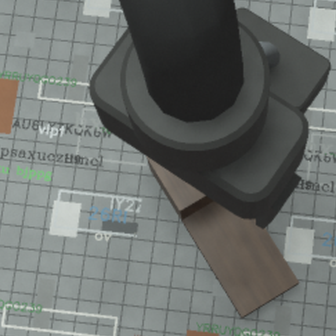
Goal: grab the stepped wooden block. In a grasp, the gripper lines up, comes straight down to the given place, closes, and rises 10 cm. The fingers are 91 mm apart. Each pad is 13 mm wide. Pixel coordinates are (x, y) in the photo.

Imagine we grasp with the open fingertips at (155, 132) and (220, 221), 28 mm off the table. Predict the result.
It's held firmly, and lifts cleanly.
